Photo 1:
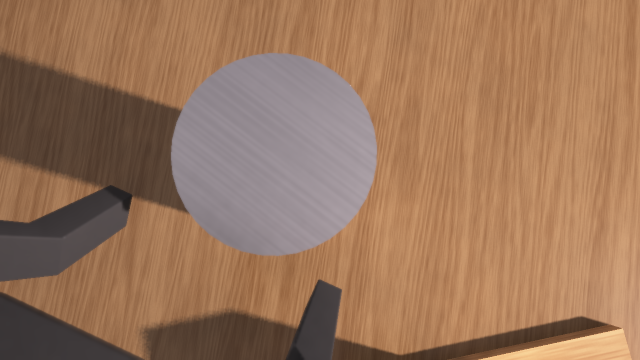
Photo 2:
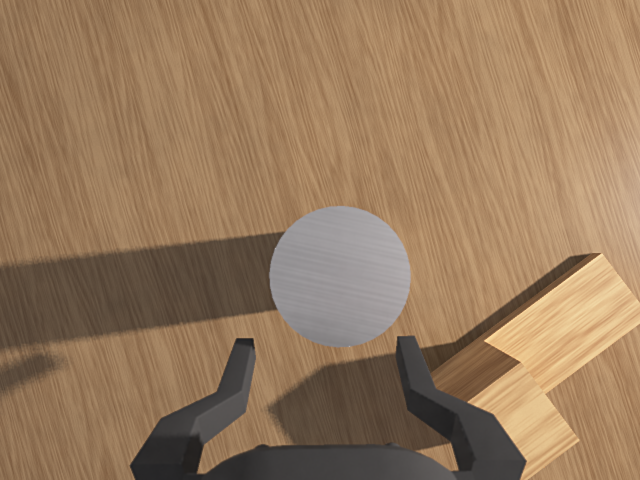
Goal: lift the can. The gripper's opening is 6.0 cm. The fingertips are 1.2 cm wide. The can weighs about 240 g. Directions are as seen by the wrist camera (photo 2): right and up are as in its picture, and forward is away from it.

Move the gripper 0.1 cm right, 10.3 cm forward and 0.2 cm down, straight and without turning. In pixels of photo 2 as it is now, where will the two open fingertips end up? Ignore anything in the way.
[280, 311] and [368, 309]

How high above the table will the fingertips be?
1.0 cm

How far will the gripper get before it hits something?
All the way

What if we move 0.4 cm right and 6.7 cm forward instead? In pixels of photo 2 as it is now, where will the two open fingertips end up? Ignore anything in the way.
[280, 318] and [381, 316]

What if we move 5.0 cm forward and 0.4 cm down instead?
[269, 331] and [378, 329]

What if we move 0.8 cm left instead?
[234, 348] and [376, 346]

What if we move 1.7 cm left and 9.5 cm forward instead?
[251, 309] and [342, 308]
